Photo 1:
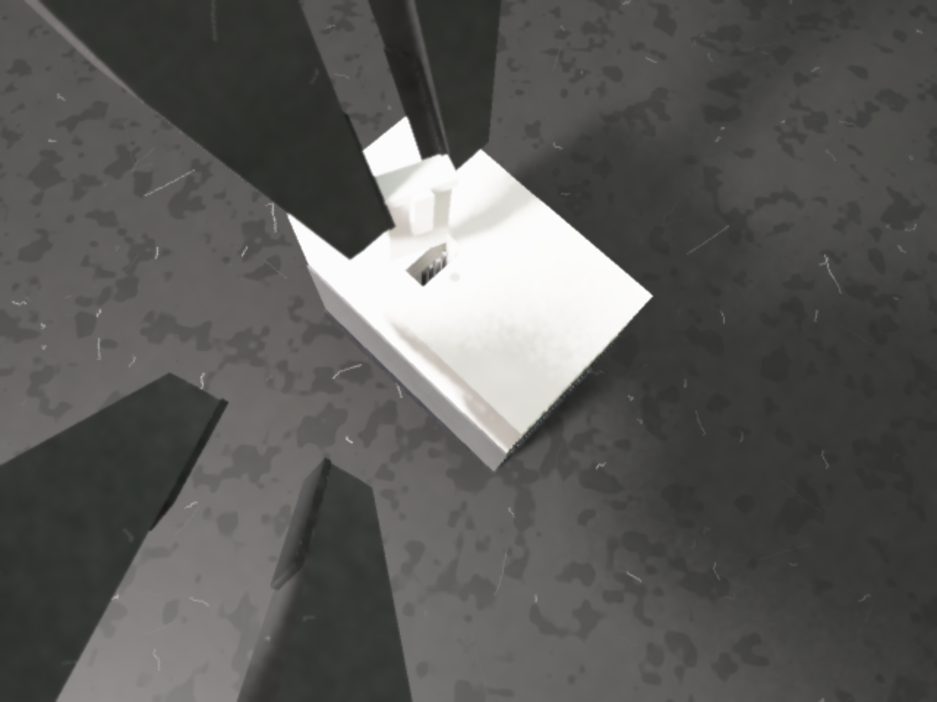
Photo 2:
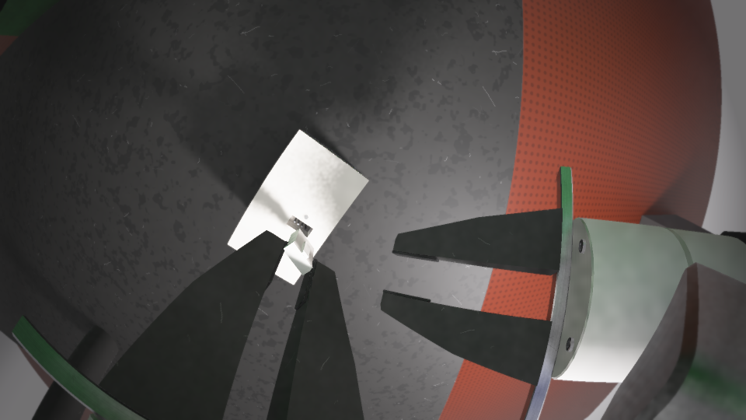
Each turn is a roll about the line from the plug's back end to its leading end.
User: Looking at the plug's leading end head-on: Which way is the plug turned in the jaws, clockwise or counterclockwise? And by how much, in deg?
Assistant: counterclockwise, 22°

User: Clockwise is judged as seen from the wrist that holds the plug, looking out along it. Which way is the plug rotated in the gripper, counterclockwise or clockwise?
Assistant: clockwise

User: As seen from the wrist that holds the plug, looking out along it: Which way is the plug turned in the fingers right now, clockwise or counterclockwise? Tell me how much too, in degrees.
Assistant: clockwise, 22°
